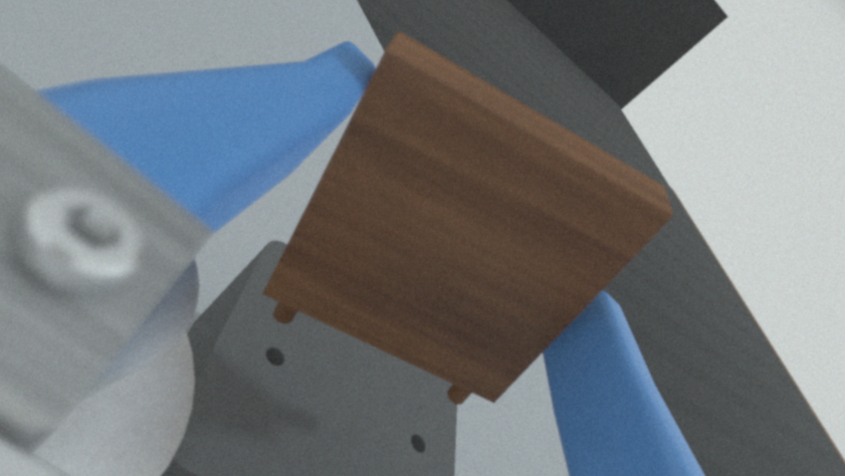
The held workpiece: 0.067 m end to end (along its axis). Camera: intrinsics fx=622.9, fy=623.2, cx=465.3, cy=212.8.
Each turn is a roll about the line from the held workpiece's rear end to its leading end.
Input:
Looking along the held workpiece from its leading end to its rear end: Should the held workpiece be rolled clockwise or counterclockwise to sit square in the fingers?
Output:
Counterclockwise

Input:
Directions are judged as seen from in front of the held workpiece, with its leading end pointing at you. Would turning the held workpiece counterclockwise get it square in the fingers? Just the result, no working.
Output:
Yes

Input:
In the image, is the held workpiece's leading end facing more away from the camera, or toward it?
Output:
Away

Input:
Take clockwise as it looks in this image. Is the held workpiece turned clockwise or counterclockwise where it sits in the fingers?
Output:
Counterclockwise
